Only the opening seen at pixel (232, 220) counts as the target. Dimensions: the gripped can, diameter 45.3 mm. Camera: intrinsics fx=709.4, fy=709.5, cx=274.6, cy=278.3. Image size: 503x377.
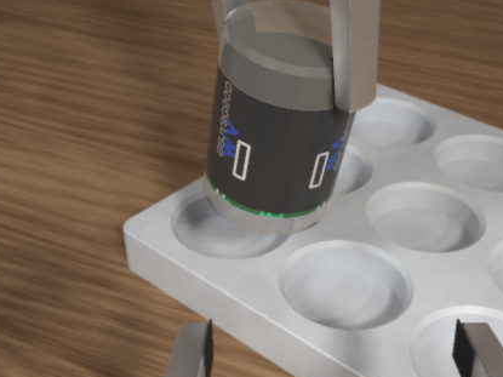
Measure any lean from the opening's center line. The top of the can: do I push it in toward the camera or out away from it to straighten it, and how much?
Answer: Out away from the camera, 4.9 degrees
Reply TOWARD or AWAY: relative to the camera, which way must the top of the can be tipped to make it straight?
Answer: AWAY
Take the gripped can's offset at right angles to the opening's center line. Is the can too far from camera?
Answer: No
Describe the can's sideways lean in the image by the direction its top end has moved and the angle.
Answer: Right, 7.7°
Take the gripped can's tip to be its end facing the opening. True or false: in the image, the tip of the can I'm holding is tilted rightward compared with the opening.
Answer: False
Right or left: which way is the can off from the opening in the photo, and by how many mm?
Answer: Right, 13 mm
